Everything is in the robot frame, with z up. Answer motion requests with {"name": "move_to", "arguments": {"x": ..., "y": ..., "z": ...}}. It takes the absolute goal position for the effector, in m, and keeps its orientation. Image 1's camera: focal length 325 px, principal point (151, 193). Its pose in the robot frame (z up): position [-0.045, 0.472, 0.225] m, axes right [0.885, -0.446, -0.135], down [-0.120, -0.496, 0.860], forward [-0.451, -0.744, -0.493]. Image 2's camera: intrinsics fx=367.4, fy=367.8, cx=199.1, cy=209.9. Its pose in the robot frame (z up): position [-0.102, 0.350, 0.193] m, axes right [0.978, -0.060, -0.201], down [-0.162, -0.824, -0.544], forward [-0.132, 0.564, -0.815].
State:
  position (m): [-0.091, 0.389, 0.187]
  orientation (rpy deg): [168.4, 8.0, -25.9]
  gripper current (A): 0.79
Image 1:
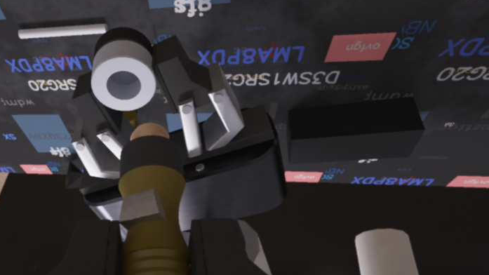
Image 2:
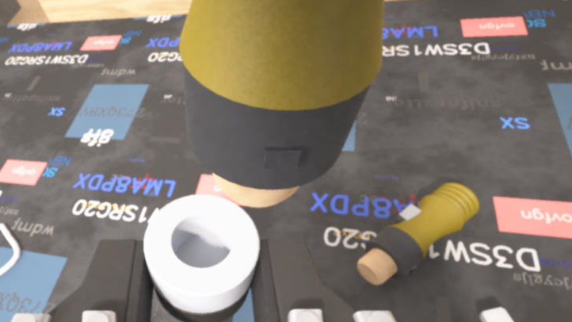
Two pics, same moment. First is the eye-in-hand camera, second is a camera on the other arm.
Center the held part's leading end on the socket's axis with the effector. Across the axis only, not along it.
{"name": "move_to", "arguments": {"x": -0.100, "y": 0.394, "z": 0.189}}
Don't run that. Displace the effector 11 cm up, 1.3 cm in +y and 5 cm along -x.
{"name": "move_to", "arguments": {"x": -0.141, "y": 0.402, "z": 0.297}}
